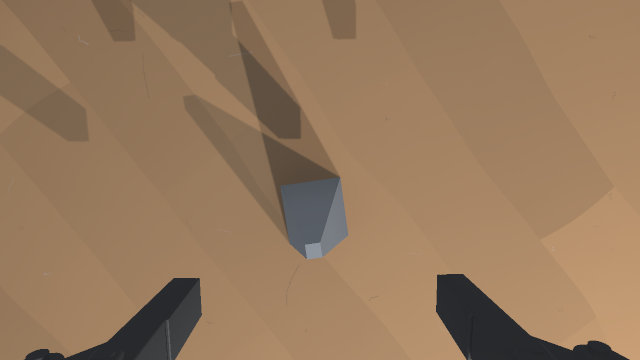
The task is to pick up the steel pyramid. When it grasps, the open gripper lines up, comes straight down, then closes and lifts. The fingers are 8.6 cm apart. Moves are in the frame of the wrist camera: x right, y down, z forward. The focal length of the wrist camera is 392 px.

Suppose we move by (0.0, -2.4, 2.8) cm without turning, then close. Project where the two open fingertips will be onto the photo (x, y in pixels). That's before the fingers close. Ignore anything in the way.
(220, 221) and (417, 219)

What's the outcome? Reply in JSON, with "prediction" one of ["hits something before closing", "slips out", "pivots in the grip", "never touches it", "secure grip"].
{"prediction": "secure grip"}
